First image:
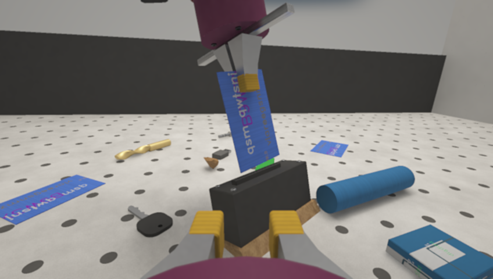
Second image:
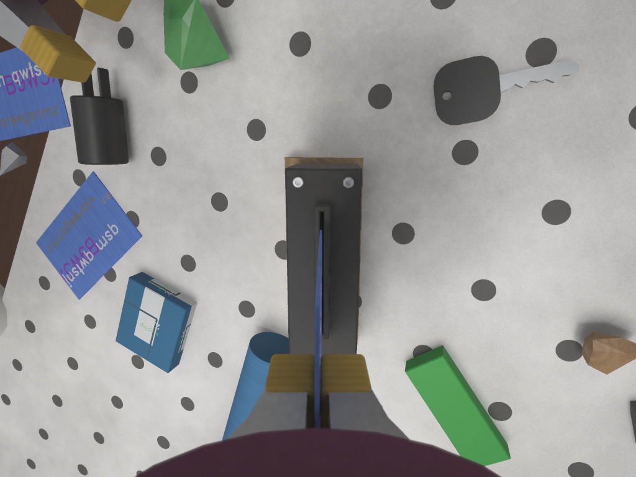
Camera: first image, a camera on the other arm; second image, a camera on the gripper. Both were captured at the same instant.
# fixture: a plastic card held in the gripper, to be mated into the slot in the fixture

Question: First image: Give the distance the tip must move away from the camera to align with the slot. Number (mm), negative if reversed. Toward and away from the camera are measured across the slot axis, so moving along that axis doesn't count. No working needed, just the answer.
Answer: -4.3
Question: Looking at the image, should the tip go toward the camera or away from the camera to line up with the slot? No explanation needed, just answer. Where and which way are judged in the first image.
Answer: toward
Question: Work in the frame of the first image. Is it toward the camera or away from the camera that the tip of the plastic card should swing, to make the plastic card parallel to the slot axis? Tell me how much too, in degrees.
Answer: toward, 1°
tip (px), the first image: (261, 163)
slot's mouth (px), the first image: (257, 170)
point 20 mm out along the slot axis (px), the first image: (254, 149)
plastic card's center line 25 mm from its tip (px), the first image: (255, 137)
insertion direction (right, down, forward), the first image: [0.15, 0.98, 0.11]
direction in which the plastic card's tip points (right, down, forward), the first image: [0.22, 0.97, 0.12]
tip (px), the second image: (320, 294)
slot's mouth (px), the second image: (321, 275)
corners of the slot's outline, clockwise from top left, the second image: (319, 213), (323, 213), (323, 332), (319, 332)
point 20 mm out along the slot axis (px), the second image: (319, 294)
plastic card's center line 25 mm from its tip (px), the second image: (320, 317)
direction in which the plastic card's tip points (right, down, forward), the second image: [0.02, -0.18, 0.98]
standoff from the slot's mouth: 5.0 mm
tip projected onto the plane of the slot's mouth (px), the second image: (321, 289)
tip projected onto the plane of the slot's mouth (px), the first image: (262, 168)
